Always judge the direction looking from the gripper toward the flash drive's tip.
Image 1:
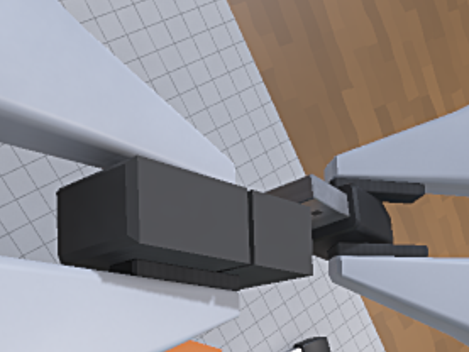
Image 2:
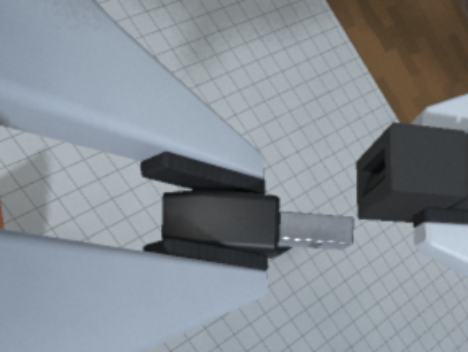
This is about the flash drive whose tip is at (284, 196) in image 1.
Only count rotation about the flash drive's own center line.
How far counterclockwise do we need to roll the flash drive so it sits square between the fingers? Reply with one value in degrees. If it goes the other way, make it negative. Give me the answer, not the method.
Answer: 7

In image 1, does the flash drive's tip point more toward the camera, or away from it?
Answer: Toward
